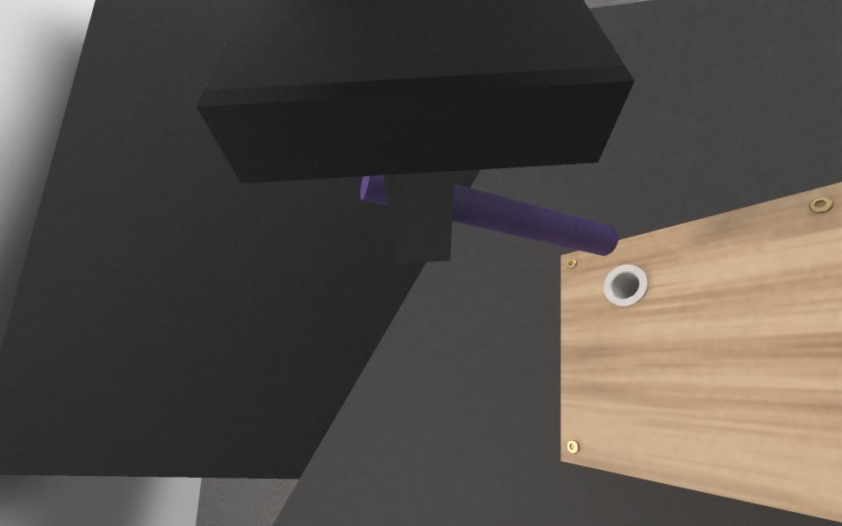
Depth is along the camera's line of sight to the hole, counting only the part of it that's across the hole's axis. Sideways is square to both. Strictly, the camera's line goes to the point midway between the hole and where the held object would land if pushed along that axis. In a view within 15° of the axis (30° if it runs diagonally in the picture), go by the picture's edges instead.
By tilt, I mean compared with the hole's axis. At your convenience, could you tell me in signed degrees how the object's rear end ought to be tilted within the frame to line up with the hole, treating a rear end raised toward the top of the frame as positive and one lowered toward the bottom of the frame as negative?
+13°

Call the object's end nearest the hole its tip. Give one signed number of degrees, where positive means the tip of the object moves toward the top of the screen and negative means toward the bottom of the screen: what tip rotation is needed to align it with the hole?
-13

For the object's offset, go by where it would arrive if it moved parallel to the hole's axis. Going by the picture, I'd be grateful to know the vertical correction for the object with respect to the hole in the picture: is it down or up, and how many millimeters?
Down, 9 mm

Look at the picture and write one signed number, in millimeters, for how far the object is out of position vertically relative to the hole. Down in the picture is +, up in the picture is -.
-9 mm

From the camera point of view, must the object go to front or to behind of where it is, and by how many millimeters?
To behind, 6 mm

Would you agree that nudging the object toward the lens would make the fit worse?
Yes

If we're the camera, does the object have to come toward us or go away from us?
away from us

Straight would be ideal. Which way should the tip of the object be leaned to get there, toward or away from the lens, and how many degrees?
Away from the lens, 7°
